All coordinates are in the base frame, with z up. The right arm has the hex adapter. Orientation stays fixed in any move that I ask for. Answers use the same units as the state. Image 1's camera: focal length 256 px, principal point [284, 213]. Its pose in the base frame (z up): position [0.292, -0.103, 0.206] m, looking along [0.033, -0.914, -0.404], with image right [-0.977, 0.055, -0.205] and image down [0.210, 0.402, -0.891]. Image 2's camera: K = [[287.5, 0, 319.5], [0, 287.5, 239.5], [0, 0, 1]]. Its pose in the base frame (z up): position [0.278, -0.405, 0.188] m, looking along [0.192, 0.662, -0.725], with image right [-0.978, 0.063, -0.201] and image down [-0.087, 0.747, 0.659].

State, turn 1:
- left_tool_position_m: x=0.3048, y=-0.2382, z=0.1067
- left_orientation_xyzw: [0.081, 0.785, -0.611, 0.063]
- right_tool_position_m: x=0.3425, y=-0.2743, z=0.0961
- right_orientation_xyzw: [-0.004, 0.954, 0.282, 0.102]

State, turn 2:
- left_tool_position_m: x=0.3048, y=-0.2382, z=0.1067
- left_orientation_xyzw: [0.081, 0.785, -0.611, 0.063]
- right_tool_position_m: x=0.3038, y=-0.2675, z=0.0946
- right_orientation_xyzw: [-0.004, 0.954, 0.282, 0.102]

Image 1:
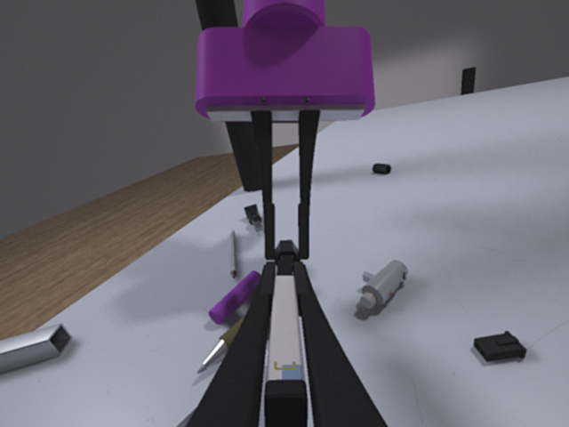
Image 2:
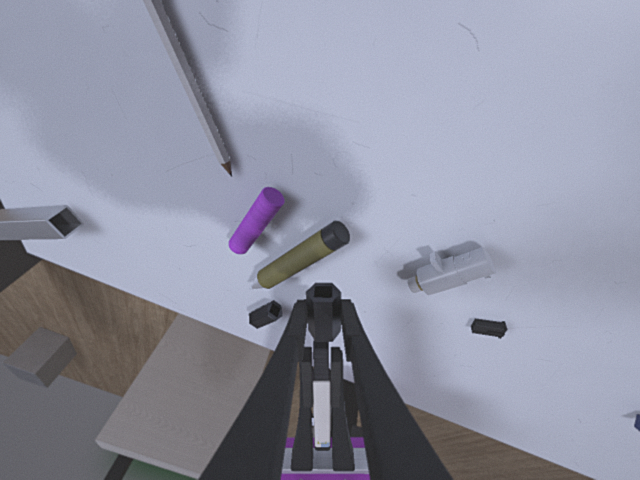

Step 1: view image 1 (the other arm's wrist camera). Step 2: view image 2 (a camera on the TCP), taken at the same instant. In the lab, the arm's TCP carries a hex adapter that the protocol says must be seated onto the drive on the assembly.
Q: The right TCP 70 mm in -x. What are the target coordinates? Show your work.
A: Now at x=0.3038, y=-0.2675, z=0.0946
Move by x=-0.0700, y=0.0000, z=0.0000
x: 0.3038 - 0.0700 = 0.2338
y: -0.2675 + 0.0000 = -0.2675
z: 0.0946 + 0.0000 = 0.0946
Answer: x=0.2338, y=-0.2675, z=0.0946
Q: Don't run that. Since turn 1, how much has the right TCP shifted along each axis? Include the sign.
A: x=-0.0387, y=0.0068, z=-0.0015
